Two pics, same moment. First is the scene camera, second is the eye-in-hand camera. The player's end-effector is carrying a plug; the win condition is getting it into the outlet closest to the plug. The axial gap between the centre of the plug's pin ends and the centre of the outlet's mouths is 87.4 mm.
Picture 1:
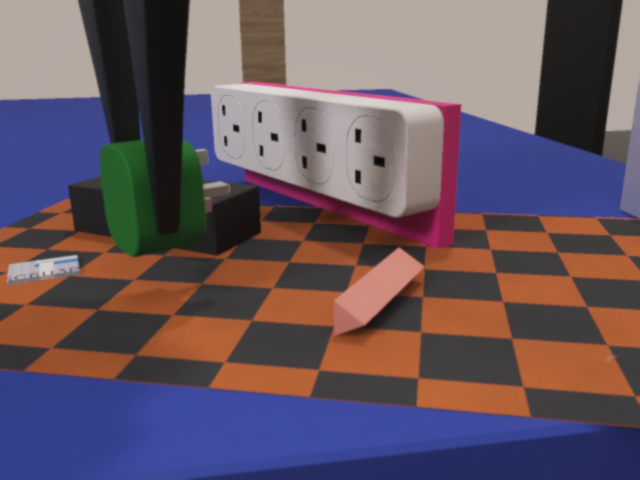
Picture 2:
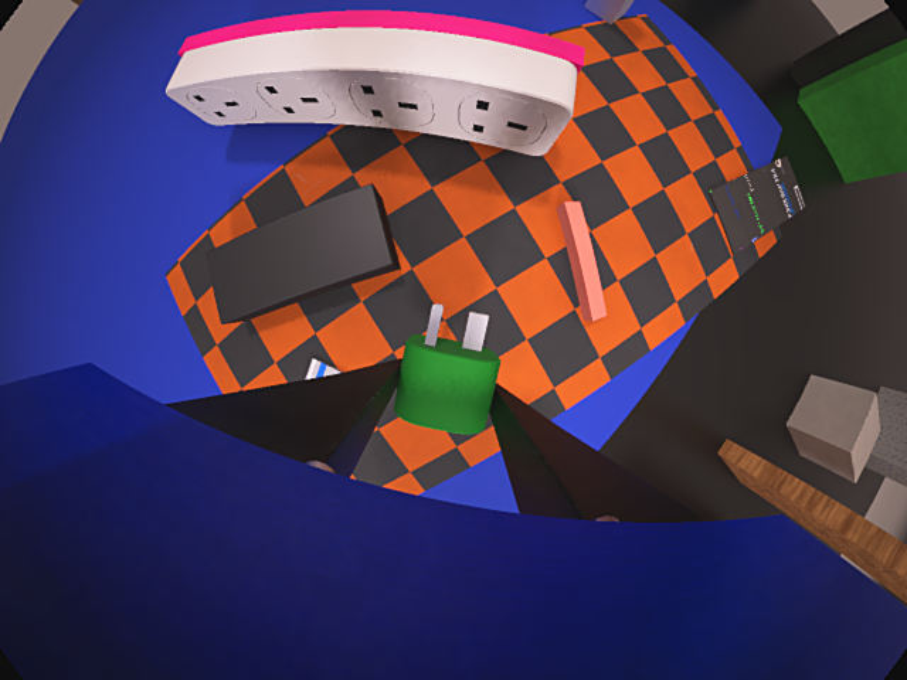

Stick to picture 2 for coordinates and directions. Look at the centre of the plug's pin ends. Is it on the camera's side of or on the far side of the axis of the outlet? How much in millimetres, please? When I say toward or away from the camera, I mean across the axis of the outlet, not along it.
0.1 mm to the far side
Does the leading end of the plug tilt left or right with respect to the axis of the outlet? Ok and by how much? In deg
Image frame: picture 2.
0°
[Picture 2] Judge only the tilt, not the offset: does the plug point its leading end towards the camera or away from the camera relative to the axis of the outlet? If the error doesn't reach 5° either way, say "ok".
ok
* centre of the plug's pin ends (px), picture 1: [218, 184]
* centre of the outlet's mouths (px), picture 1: [369, 159]
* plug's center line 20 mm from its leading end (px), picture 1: [175, 191]
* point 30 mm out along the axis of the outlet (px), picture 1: [323, 166]
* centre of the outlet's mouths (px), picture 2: [500, 122]
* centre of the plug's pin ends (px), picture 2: [461, 309]
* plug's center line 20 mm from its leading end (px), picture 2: [451, 356]
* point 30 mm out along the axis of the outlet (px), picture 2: [488, 179]
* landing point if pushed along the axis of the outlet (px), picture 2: [501, 122]
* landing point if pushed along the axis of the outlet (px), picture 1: [369, 159]
